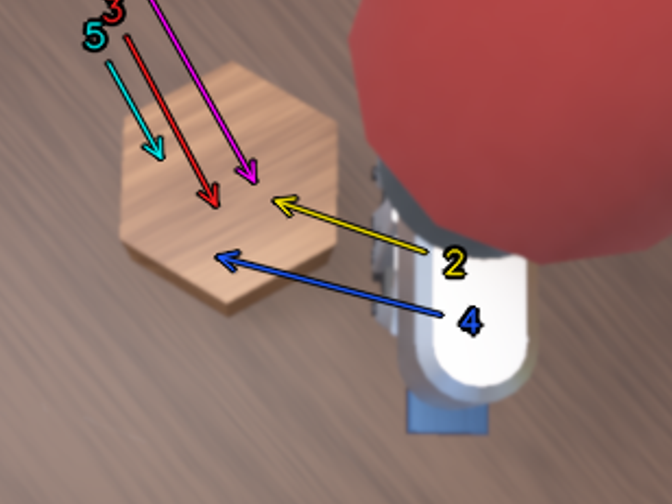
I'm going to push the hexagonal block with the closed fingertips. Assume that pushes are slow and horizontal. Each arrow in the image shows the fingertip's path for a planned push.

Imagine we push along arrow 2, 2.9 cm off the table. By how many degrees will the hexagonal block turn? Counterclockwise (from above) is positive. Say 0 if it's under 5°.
0

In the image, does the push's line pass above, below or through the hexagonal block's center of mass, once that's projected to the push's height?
Through it

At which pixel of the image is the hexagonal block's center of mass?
(230, 194)
